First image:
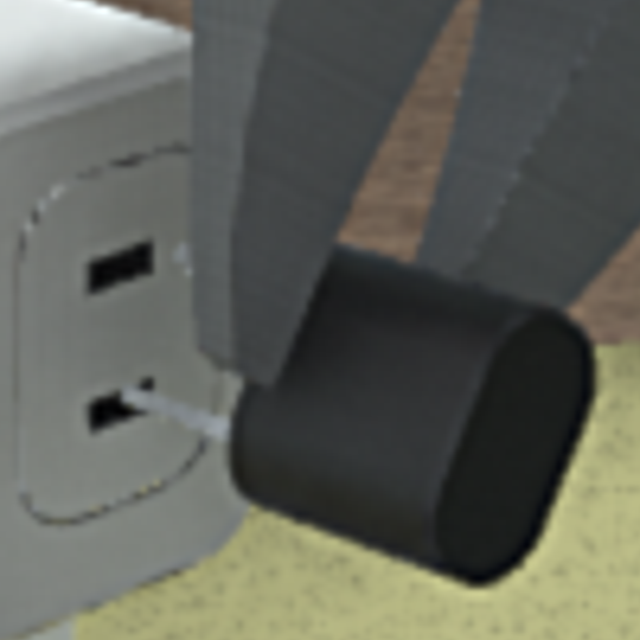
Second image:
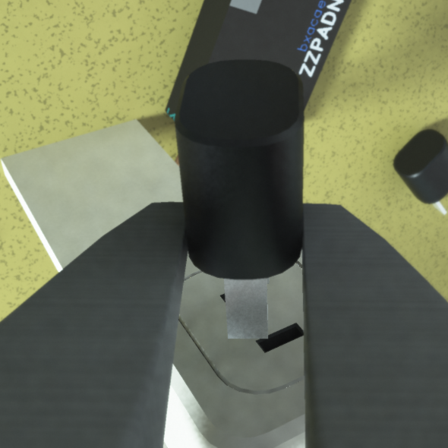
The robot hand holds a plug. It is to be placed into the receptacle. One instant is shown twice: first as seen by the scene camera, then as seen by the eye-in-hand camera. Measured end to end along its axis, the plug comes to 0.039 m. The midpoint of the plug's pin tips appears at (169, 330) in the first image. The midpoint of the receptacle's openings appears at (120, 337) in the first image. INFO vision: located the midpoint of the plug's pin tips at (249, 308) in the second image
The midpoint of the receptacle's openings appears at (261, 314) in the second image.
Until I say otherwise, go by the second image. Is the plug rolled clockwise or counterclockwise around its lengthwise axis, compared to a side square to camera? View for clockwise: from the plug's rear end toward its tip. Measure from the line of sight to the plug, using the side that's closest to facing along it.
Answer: clockwise

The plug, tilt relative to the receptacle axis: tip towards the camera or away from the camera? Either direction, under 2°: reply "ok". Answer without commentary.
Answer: ok

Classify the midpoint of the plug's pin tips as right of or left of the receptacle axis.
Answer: left

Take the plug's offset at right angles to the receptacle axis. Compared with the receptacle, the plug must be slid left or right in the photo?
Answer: Right

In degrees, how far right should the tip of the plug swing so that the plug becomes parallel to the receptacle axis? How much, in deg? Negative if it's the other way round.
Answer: 0

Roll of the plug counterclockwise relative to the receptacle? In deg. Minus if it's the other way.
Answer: -31

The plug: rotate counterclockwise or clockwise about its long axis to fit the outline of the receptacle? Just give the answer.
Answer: counterclockwise

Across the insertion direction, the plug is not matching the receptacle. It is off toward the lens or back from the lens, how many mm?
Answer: Toward the lens, 1.9 mm.

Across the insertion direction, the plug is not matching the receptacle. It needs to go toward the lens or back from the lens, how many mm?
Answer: Back from the lens, 1.9 mm.

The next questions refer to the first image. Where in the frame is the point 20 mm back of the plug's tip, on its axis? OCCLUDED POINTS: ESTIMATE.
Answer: (339, 389)

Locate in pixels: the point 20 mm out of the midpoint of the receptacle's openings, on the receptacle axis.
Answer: (288, 398)

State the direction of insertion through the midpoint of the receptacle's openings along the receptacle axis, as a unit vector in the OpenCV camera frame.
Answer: [-0.69, -0.36, 0.63]

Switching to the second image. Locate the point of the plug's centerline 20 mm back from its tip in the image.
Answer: (245, 212)

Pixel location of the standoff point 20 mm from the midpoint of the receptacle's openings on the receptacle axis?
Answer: (258, 221)

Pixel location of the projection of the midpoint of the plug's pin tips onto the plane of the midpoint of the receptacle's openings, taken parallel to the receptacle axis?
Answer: (250, 322)

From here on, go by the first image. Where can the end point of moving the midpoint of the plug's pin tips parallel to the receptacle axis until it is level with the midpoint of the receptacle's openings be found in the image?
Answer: (141, 321)

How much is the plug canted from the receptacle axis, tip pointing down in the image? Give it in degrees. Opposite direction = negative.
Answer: 0
